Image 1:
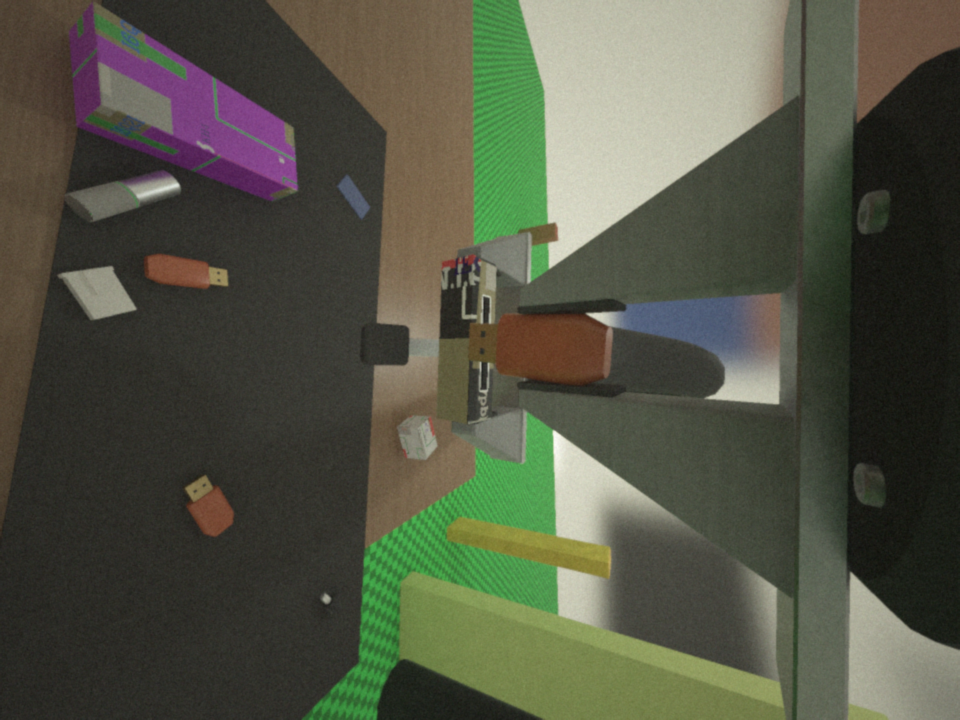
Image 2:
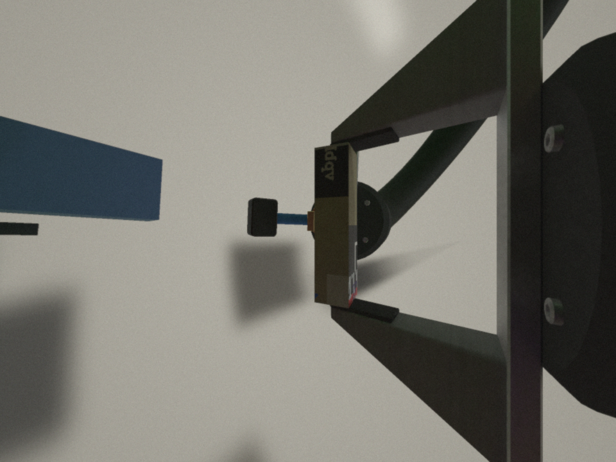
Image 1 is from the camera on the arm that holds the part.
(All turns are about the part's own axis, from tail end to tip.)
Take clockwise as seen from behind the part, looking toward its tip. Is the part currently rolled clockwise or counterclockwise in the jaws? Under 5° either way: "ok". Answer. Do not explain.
ok
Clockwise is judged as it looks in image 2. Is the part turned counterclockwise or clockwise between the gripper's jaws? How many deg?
0°
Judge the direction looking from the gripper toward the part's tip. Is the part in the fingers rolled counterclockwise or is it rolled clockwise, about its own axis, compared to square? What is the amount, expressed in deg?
0°
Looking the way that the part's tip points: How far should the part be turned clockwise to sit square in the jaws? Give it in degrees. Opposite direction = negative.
0
